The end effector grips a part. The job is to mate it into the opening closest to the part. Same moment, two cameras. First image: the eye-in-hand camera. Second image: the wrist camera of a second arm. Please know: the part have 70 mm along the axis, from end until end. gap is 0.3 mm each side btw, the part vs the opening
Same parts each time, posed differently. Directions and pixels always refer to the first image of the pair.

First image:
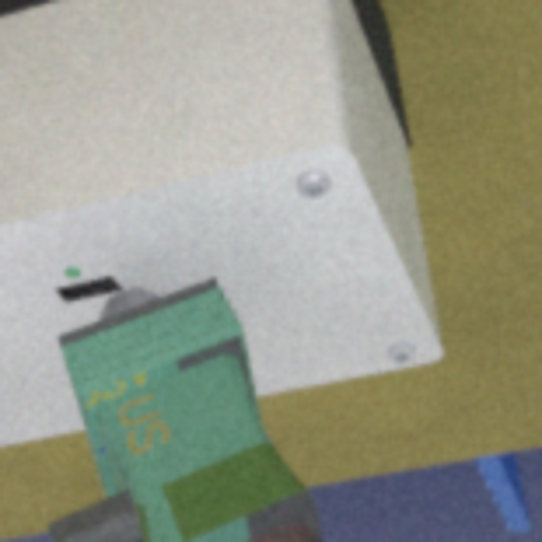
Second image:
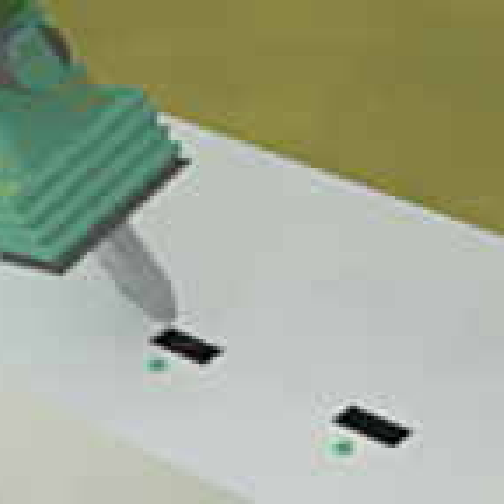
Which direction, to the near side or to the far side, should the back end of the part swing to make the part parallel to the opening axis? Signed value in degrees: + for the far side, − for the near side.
24
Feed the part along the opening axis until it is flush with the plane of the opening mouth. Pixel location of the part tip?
[124, 289]

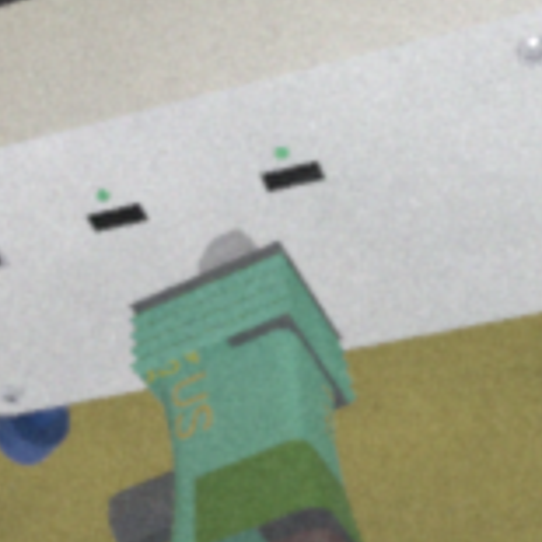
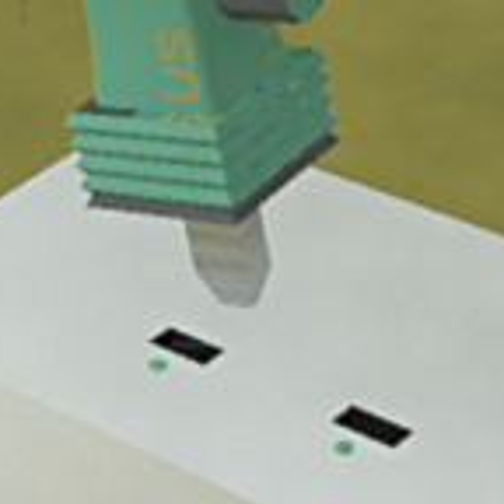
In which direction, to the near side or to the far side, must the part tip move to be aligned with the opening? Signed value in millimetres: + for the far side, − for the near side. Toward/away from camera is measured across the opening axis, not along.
-2.8
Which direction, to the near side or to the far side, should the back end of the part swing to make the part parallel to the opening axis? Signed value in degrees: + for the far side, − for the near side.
3
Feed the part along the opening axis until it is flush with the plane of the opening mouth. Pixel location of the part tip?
[230, 189]
